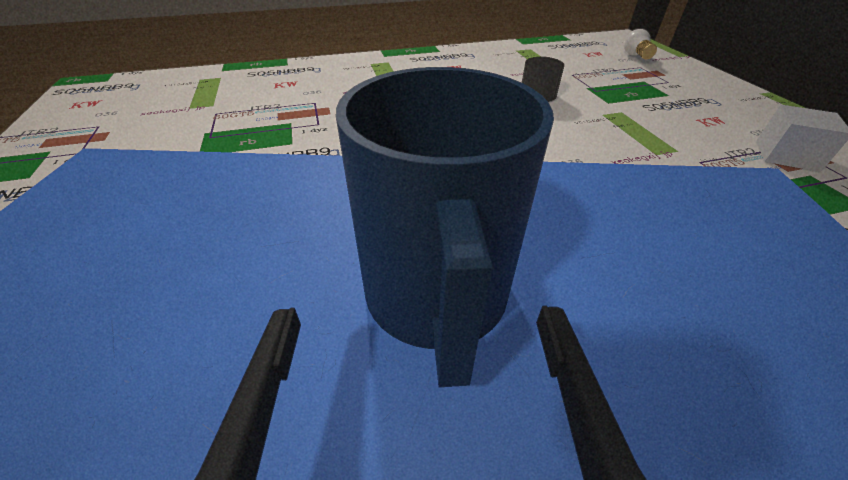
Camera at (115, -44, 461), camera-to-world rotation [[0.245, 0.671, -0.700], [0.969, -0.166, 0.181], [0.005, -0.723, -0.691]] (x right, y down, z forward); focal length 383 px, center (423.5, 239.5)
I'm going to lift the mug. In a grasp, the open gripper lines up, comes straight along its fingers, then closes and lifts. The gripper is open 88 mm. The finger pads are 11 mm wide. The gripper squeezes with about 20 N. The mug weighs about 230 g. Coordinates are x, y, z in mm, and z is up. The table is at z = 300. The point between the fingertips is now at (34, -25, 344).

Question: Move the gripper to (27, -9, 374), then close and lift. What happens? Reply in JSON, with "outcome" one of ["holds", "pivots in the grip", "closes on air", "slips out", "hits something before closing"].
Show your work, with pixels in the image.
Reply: Open fingertips: (328, 232) and (592, 231)
Their height above the table: 74 mm
Way in: clear.
The fingers overlap it by 28 mm from their tips.
Width at the pads: 11 mm
Once gripped, the pads press on it head-on.
Weight: about 230 g
Center of mass: (440, 234)
The pads can hold that.
Answer: {"outcome": "holds"}

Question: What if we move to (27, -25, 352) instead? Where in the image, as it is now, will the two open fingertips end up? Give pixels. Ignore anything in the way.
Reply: (293, 286) and (534, 285)

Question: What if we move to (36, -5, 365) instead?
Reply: (345, 270) and (607, 268)
